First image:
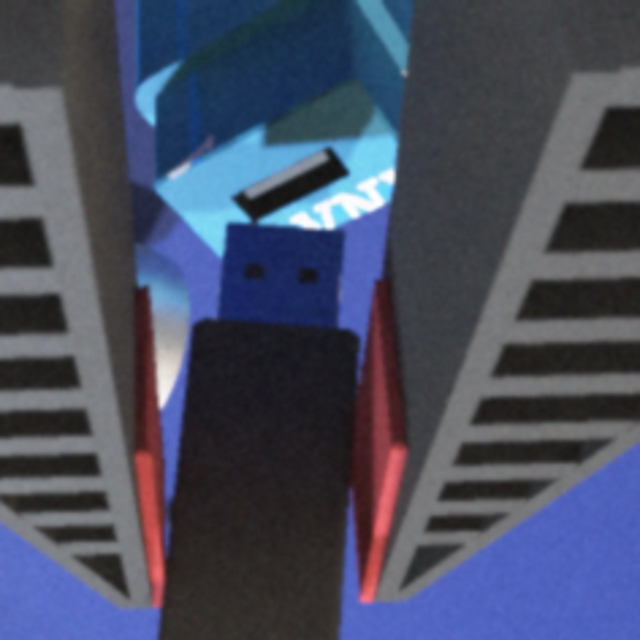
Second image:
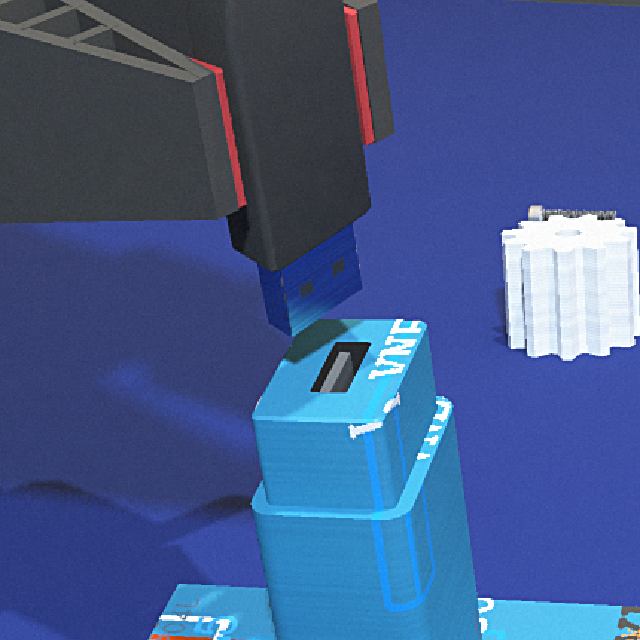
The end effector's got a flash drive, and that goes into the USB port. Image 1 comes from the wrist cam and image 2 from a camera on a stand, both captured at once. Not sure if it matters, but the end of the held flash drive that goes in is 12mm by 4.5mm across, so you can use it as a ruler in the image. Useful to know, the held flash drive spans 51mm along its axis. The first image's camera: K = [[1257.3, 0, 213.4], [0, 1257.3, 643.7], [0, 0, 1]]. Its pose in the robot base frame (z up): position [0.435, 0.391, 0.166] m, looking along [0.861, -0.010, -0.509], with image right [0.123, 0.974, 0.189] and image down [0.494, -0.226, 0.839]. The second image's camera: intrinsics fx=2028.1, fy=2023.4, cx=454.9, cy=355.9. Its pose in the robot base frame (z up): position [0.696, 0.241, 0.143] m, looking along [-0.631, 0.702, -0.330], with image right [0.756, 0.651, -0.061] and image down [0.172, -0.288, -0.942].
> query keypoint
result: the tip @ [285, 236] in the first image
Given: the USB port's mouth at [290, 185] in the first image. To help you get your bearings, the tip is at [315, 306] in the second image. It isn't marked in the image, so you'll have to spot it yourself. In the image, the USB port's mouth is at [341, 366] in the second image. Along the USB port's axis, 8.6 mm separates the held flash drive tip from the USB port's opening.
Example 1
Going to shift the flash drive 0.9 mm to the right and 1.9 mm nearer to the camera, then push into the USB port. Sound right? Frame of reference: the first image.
Not yet. That move goes the wrong way. Swing the flash drive's rear end 8° to the right and 8° nearer to the camera, pivoting on its tip. Twist it 33° anticlockwise, as seen from its rear end. Shift the flash drive 0.9 mm to the right and 1.9 mm further from the camera. Then slide it straight in.
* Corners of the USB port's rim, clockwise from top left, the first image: [229, 197], [330, 145], [352, 174], [253, 223]
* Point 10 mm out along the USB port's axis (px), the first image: [295, 259]
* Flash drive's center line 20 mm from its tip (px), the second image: [293, 175]
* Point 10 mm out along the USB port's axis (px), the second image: [330, 296]
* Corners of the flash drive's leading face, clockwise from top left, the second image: [267, 323], [339, 274], [363, 289], [291, 338]
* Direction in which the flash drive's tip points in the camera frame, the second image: [0.08, 0.74, 0.66]
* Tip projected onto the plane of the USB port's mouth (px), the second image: [325, 365]
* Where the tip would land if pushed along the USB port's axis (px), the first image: [281, 173]
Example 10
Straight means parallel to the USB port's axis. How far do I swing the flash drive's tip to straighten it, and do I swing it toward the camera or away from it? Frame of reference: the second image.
11°, toward the camera
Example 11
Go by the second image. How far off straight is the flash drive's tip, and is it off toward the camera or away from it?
11°, away from the camera
